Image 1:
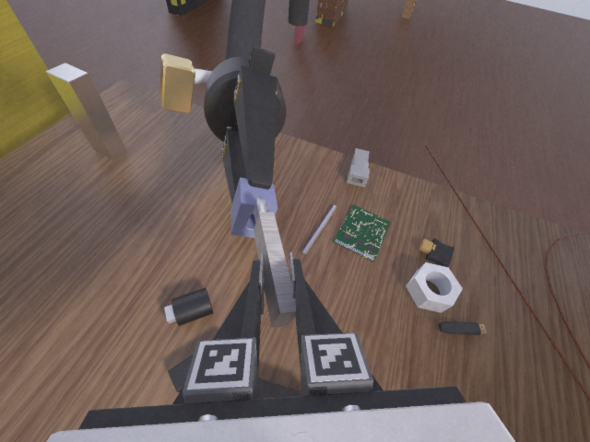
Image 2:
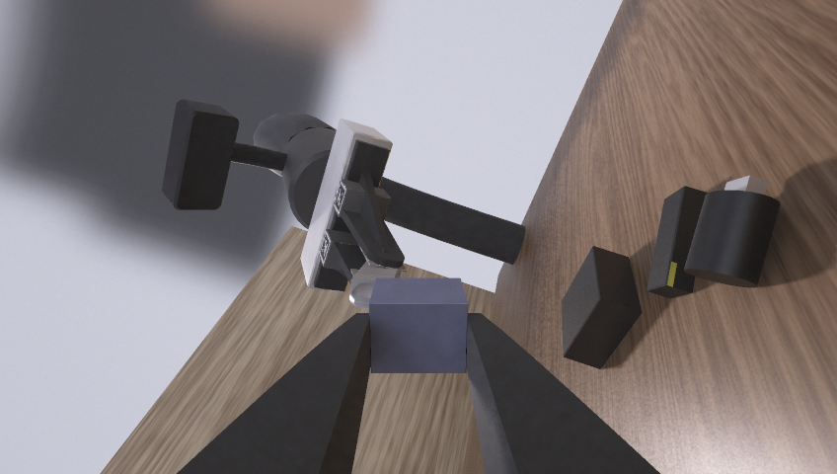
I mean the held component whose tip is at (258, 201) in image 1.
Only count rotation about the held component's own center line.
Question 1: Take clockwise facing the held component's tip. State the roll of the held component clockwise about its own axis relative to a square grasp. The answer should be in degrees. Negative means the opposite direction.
-15
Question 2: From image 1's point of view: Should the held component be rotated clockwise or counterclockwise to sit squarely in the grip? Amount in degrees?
counterclockwise, 15°
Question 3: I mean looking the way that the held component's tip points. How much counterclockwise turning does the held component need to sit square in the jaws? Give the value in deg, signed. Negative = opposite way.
+15
